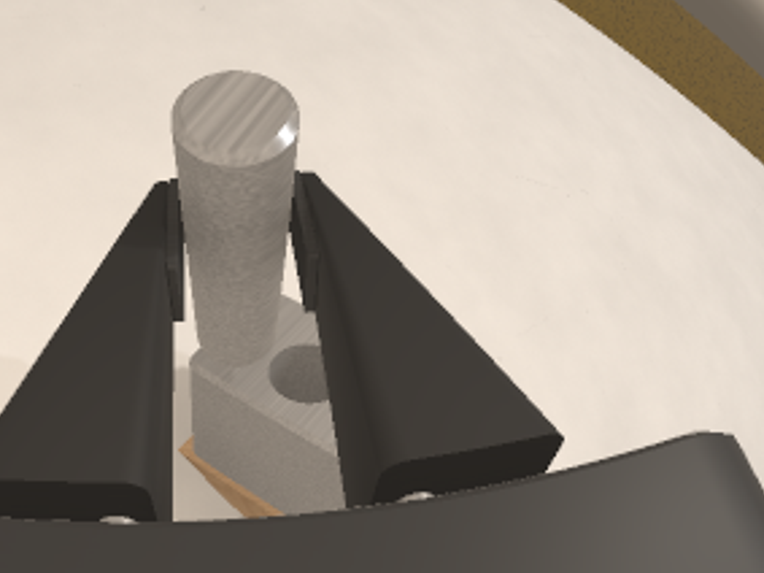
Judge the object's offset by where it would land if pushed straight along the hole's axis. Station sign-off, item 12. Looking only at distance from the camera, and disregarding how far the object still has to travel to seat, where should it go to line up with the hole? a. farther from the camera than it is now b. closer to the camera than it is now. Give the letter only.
b
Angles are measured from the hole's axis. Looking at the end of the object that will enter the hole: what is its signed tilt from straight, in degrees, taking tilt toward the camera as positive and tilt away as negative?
-20°
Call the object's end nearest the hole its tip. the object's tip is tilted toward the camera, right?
no
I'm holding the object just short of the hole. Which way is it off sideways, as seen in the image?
Left.
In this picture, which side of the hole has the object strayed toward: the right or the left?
It has strayed toward the left.
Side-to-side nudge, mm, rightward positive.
22 mm
